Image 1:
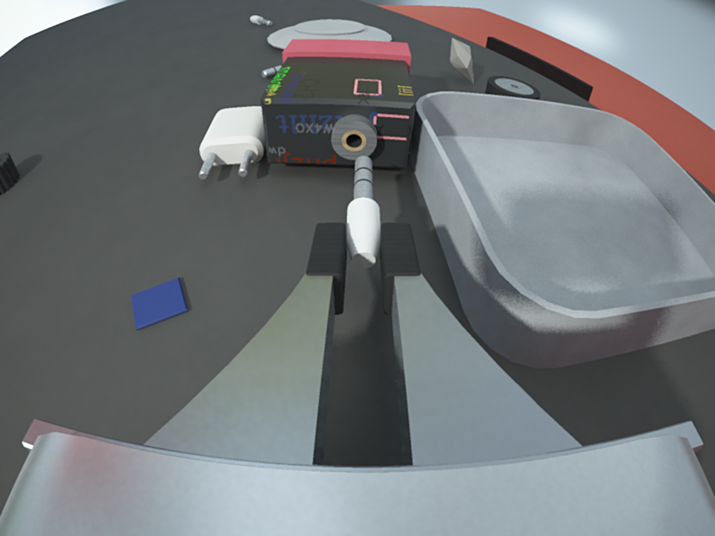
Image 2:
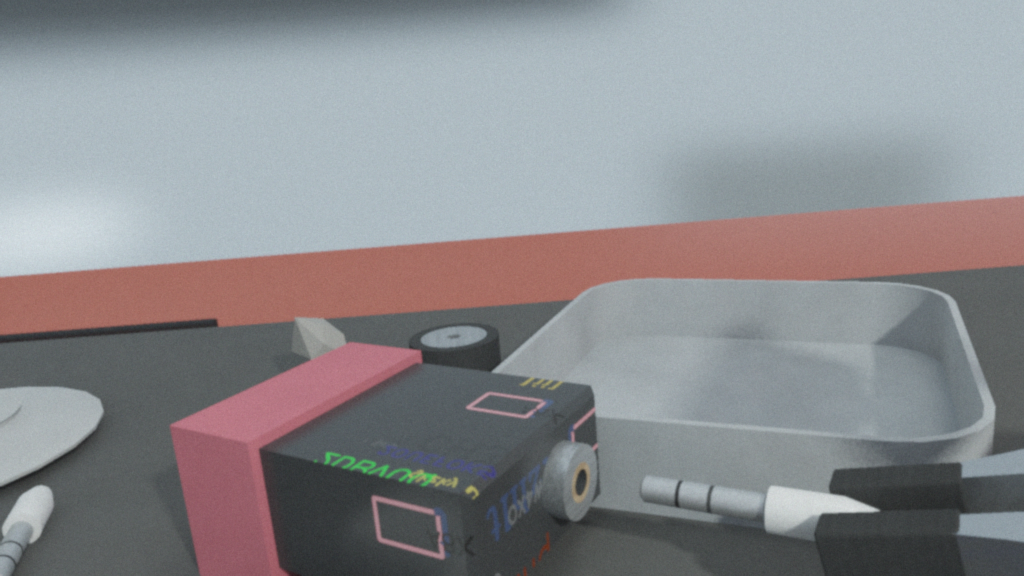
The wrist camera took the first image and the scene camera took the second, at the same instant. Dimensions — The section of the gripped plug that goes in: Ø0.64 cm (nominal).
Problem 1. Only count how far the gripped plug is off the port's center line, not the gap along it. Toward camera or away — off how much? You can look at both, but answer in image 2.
4.2 mm away from the camera.

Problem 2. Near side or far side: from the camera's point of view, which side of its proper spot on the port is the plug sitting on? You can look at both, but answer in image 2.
Far side

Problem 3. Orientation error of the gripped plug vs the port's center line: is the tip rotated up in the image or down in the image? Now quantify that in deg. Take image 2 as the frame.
2 deg down

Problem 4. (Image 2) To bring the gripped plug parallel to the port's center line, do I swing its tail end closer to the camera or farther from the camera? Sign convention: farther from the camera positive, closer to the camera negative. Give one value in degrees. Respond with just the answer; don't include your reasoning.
-1

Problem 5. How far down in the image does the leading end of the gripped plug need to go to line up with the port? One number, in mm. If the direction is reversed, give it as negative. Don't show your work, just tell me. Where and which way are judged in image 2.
1.5
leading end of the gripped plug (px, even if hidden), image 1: (363, 161)
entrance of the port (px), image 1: (353, 140)
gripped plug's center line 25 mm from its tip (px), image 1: (363, 201)
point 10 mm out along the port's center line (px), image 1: (352, 153)
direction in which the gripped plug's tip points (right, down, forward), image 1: [0.01, -0.73, 0.68]
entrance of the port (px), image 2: (581, 482)
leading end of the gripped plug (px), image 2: (642, 488)
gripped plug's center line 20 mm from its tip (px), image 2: (725, 501)
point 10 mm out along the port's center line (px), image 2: (618, 489)
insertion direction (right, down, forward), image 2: [-0.86, -0.06, 0.51]
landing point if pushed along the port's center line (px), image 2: (588, 477)
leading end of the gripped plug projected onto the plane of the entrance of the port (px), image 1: (364, 143)

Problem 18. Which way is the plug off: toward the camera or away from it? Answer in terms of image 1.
Away from the camera, 0.8 mm.
